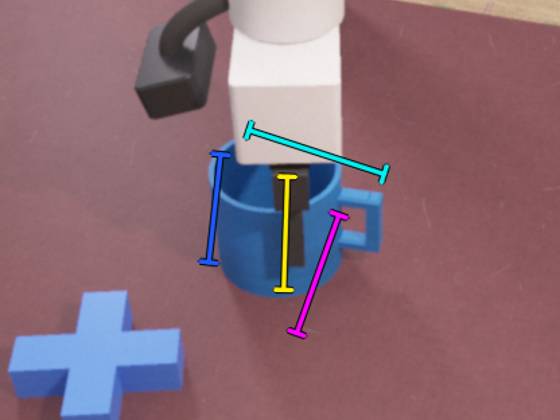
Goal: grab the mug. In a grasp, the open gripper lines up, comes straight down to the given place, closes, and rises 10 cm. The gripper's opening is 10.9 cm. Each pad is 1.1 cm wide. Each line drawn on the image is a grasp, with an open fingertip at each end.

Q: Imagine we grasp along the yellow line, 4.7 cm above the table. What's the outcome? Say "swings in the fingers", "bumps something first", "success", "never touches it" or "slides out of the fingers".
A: success
